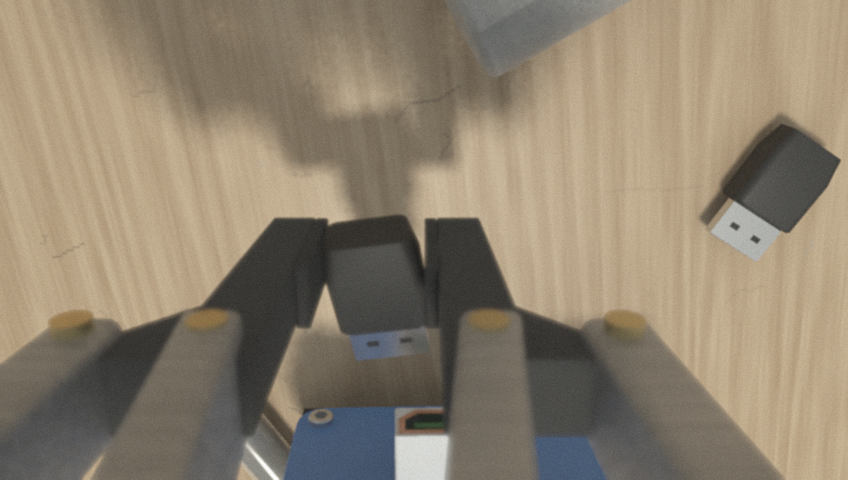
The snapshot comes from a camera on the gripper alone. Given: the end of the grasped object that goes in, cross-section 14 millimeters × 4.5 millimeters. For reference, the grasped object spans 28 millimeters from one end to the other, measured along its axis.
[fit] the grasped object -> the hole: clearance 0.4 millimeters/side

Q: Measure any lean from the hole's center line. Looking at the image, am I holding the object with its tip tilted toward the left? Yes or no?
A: No
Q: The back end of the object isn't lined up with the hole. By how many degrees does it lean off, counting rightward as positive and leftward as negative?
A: -8°
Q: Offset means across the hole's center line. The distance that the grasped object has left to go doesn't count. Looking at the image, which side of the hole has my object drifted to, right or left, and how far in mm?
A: Left, 10 mm
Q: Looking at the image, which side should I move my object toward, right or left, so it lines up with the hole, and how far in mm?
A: Right, 10 mm
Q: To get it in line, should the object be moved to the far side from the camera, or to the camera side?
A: To the camera side, 9 mm.
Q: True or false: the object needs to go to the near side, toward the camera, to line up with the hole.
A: True
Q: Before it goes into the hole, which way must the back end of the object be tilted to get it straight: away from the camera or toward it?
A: The back end must be tilted 19° away from the camera.
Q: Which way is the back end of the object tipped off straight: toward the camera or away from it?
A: The back end is tipped toward the camera.
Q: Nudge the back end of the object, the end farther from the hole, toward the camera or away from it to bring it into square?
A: Away from it
